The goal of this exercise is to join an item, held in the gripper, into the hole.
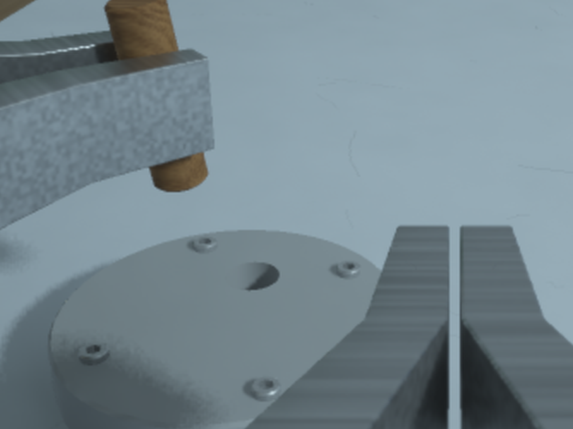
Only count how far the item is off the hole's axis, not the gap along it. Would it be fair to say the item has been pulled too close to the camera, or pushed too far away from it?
pulled
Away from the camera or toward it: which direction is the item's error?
Toward the camera.
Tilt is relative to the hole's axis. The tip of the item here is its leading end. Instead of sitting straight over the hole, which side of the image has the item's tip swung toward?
Right
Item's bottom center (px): (181, 180)
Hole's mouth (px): (252, 275)
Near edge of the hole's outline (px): (254, 290)
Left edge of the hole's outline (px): (224, 278)
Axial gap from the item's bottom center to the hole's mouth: 30.8 mm
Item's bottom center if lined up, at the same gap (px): (244, 154)
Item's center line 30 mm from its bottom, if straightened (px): (166, 35)
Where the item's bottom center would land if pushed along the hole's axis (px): (195, 307)
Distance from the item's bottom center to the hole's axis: 16.8 mm
